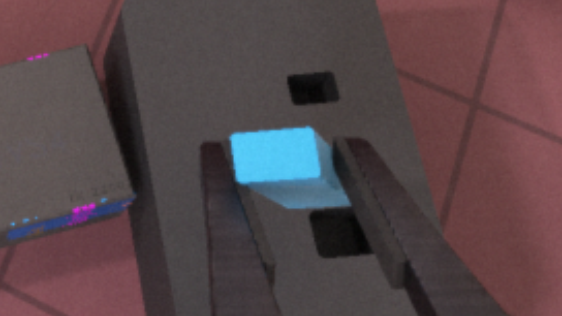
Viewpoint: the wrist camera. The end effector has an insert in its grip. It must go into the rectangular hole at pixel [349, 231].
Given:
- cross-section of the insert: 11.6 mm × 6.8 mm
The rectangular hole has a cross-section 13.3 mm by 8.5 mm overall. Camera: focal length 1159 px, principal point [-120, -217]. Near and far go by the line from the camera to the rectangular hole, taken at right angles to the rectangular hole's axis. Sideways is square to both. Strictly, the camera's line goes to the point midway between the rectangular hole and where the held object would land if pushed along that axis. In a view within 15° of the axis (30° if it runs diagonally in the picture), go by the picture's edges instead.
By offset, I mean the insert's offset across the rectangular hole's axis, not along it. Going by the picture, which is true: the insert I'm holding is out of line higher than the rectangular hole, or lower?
higher

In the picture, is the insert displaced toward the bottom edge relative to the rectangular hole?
No

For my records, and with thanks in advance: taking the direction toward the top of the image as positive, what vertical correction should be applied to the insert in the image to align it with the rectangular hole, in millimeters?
-9 mm

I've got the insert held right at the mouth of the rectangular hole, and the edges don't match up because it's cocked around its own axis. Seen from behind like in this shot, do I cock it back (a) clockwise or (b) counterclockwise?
b

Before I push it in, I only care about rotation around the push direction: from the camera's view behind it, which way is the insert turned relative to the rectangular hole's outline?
Clockwise

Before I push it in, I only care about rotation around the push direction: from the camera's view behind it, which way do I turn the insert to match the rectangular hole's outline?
Counterclockwise

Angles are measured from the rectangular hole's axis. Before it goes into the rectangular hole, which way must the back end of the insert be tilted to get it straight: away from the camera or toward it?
The back end must be tilted 20.7° away from the camera.

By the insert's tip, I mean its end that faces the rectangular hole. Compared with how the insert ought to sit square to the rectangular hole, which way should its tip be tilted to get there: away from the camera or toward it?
Toward it

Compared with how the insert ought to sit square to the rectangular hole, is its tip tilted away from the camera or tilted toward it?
Away from the camera

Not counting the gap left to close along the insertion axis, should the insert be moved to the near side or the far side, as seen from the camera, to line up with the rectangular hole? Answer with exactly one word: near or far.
far
